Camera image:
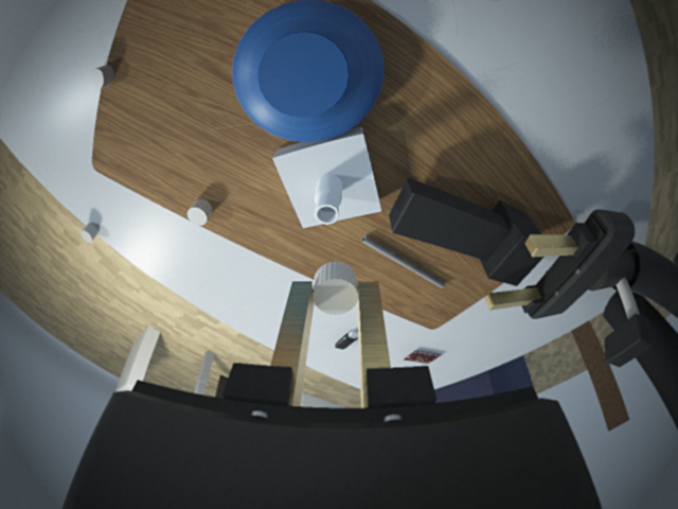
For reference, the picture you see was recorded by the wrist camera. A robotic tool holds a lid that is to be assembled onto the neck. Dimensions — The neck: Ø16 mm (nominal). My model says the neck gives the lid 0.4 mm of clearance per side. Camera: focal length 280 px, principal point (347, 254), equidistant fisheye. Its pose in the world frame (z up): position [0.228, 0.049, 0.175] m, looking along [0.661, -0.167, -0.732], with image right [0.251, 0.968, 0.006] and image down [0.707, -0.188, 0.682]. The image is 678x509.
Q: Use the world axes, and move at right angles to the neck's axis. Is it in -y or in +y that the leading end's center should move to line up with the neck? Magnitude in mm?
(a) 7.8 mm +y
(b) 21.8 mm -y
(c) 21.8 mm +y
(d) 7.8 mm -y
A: d
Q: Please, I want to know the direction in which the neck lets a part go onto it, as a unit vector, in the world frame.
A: [0.00, 0.00, -1.00]
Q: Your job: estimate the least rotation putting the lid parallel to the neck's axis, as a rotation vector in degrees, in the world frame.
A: [5, 14, 0]
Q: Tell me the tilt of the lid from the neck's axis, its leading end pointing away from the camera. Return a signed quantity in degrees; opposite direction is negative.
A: 15
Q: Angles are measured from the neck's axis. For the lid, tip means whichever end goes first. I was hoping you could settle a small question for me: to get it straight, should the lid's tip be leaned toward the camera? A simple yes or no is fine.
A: Yes
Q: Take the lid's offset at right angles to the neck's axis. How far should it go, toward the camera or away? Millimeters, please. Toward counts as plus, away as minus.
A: -3.3 mm
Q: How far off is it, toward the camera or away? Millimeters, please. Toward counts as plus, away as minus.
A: +3.3 mm
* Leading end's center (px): (335, 279)
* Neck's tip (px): (326, 214)
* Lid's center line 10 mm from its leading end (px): (335, 291)
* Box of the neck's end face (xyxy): [314, 204, 338, 224]
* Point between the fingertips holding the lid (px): (335, 291)
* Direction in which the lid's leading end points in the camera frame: [-0.03, -0.47, 0.88]
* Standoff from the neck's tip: 59.4 mm
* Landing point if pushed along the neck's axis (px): (337, 211)
